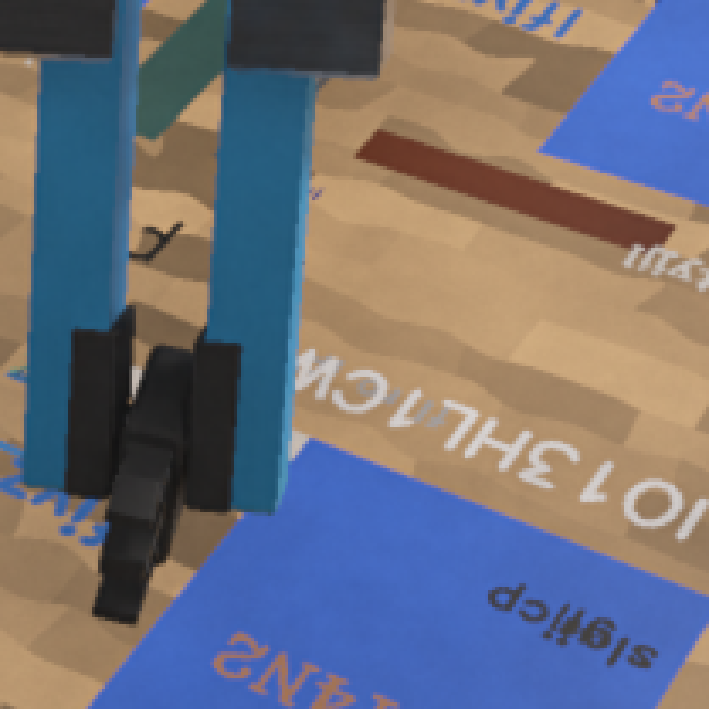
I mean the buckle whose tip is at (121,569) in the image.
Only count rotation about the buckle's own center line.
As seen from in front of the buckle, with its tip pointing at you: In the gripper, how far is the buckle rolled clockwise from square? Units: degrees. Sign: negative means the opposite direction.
7
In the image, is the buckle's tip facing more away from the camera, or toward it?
toward
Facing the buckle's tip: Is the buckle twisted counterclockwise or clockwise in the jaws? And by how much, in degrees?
7° clockwise
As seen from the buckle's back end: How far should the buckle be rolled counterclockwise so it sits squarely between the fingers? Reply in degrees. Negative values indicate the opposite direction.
-7
